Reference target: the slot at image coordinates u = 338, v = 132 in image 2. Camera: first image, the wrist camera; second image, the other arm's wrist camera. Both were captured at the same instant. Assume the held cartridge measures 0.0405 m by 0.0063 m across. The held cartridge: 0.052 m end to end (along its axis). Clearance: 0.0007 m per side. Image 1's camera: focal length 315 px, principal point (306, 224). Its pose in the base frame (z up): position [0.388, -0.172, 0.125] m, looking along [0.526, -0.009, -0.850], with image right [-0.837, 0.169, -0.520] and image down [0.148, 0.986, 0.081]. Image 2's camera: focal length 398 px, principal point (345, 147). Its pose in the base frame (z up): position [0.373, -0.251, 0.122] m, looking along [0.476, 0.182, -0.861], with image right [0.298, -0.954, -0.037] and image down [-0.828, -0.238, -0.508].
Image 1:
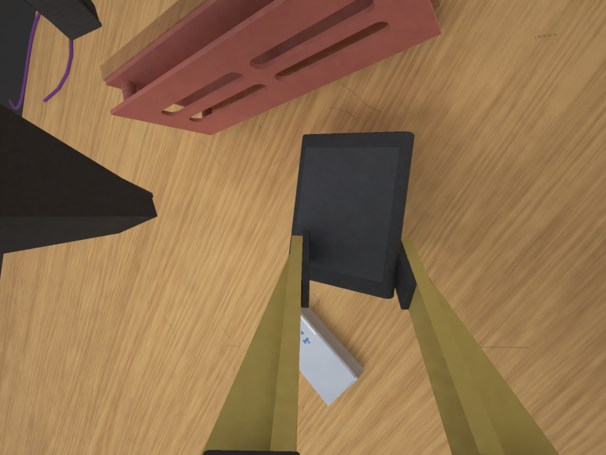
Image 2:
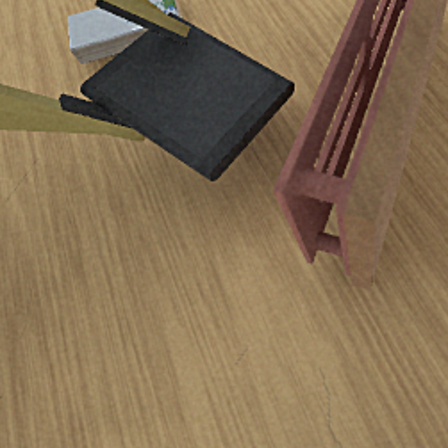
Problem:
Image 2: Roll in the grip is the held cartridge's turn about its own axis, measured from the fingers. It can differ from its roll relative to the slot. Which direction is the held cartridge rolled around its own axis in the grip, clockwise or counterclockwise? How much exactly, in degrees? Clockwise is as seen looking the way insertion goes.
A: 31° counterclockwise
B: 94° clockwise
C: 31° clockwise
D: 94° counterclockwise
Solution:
A

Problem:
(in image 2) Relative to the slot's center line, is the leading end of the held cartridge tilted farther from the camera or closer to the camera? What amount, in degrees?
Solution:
2° closer

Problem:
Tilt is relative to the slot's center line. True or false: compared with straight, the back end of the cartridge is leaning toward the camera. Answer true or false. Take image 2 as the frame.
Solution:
false

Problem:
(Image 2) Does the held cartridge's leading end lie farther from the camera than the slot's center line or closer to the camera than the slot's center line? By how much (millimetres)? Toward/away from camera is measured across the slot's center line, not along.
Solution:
5.2 mm farther

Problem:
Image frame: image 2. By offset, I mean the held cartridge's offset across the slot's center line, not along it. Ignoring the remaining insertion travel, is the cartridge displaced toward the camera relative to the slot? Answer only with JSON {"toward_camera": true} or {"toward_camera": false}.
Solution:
{"toward_camera": false}

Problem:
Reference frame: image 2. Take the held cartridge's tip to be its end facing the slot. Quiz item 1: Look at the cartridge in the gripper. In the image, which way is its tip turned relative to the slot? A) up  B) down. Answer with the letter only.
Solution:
B

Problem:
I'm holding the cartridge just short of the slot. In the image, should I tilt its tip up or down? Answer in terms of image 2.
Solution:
Up
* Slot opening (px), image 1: (326, 55)
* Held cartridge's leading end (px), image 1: (354, 135)
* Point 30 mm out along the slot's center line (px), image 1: (342, 144)
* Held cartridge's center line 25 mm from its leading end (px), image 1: (345, 207)
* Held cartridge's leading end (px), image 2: (255, 130)
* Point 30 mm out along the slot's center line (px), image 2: (241, 108)
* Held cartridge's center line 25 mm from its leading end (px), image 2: (193, 91)
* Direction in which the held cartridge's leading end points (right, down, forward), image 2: [0.84, 0.50, -0.21]
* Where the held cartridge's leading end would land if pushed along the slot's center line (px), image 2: (337, 150)
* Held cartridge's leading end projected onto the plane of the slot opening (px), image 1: (341, 60)

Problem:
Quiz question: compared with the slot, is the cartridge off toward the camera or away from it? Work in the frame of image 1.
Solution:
Away from it

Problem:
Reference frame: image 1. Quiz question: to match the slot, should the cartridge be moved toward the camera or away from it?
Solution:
Toward it
